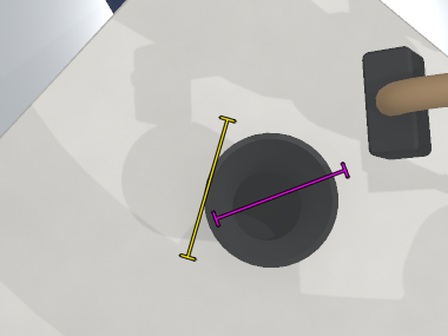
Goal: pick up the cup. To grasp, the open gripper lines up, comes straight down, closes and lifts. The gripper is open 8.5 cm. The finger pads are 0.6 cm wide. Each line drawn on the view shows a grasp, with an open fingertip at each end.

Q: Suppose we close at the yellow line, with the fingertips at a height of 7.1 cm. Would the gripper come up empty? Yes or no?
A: Yes
